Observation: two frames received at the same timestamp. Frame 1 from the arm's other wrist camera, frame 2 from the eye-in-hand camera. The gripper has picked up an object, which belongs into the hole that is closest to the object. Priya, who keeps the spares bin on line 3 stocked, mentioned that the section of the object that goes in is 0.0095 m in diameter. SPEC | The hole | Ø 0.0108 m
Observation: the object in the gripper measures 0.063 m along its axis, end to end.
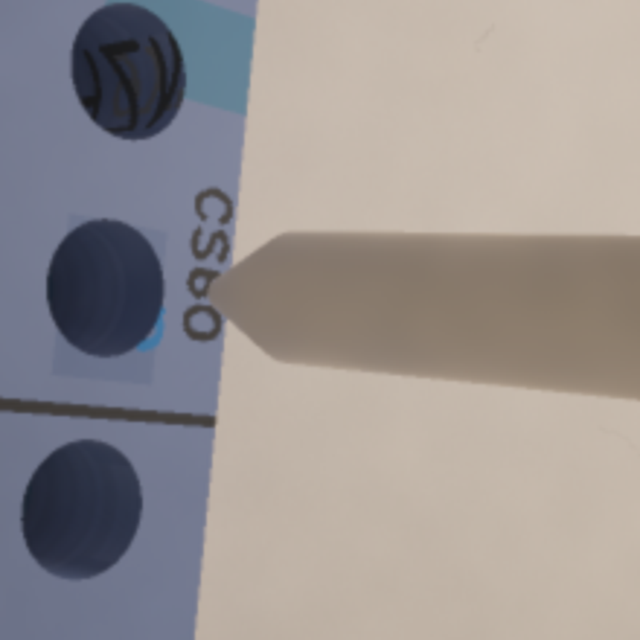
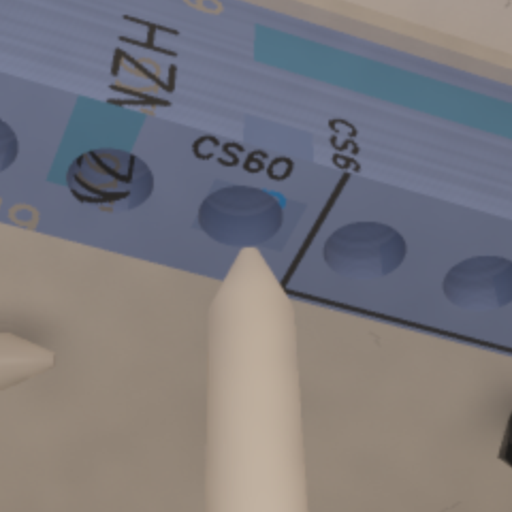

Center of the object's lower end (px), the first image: (220, 293)
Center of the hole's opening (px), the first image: (107, 288)
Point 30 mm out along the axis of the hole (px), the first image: (376, 287)
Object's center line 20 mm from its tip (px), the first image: (410, 304)
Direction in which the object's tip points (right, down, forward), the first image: [-0.73, -0.05, 0.68]
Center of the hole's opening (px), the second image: (240, 216)
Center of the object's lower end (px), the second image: (249, 254)
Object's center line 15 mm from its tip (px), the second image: (252, 364)
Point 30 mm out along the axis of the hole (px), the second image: (234, 435)
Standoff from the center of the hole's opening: 0.92 cm
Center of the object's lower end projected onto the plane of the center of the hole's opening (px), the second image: (250, 196)
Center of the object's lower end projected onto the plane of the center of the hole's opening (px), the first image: (147, 293)
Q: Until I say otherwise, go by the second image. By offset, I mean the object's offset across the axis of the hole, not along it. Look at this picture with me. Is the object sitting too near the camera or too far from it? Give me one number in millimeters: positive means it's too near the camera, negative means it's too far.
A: +3.6 mm
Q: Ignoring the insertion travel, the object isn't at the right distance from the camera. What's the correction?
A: Move it farther from the camera.
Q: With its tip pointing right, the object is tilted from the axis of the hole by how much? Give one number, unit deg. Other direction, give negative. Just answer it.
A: -2
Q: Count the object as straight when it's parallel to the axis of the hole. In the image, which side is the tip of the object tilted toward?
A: Left
